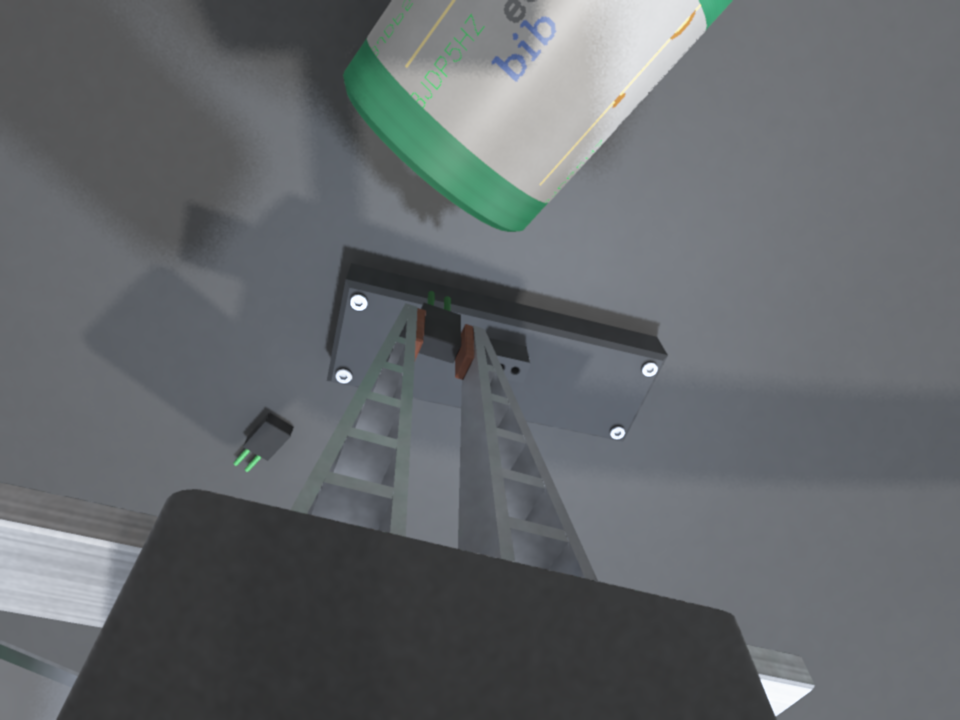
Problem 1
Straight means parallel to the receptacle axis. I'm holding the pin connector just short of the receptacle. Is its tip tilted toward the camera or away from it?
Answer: Toward the camera.

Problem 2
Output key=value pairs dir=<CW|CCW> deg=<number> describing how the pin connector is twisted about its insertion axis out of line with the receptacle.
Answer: dir=CW deg=6

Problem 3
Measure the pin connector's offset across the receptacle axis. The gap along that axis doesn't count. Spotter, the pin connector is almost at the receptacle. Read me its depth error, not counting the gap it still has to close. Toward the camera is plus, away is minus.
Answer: +28.8 mm

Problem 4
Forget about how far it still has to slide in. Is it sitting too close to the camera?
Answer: Yes

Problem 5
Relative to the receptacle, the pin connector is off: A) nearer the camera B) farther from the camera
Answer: A

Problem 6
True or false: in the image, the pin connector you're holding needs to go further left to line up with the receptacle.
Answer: False

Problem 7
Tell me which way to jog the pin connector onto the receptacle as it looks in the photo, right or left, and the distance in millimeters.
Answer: Right, 19.6 millimeters
